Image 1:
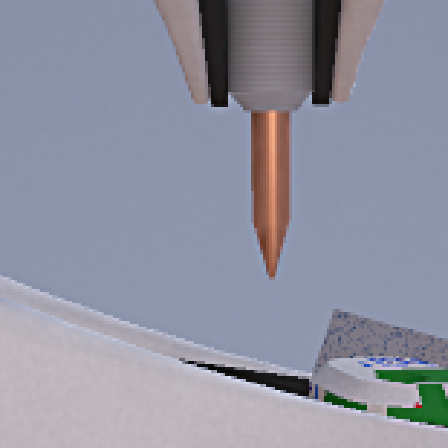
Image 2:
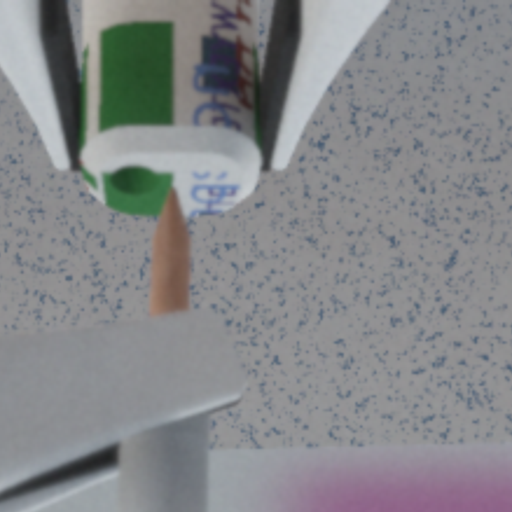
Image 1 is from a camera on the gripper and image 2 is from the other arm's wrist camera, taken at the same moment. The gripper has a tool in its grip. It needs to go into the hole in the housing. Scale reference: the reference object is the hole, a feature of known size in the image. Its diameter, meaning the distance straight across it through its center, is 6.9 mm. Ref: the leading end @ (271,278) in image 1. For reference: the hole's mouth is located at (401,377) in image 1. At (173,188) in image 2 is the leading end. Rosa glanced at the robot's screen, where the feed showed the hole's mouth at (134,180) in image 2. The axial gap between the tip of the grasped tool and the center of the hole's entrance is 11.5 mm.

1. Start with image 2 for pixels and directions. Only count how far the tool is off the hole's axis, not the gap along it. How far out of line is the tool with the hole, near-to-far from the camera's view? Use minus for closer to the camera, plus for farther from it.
-16.0 mm

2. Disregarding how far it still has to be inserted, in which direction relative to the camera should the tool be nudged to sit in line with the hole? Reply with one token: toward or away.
away

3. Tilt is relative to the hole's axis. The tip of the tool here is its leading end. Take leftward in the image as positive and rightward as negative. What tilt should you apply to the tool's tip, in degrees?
2°

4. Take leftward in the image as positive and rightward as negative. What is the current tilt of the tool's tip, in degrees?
-2°

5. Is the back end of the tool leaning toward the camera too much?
Yes
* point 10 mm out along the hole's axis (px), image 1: (407,294)
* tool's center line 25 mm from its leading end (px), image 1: (270,48)
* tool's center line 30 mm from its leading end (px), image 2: (165,429)
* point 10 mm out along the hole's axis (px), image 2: (134,248)
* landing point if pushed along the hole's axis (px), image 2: (173,100)
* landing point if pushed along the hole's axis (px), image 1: (268,373)

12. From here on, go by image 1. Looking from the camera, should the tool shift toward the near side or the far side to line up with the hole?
Far side

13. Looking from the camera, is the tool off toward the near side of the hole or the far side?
Near side
